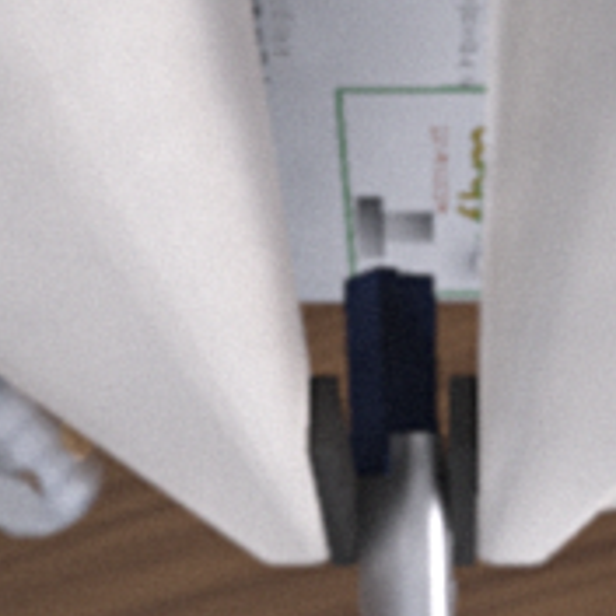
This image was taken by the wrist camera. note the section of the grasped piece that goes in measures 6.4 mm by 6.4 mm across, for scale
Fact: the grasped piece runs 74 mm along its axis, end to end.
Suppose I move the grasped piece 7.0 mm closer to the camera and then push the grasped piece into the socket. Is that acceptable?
Not yet. That move goes the wrong way. Tilt the grasped piece's tail end 2° left and 34° closer to the camera, pivoting on its tip. Roll it 29° counterclockwise, as seen from its tail end. Move the grasped piece 7.0 mm farther from the camera. Then slide it straight in.

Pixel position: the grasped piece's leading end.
(394, 274)

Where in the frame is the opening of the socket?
(393, 227)

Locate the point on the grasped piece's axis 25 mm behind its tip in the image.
(404, 579)

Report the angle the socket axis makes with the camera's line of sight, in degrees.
44°

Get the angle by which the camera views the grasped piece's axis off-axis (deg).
80°

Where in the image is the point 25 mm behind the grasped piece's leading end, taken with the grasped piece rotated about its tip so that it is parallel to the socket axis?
(392, 523)

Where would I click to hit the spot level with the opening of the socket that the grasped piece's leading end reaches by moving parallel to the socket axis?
(394, 165)

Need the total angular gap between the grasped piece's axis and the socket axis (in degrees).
34°
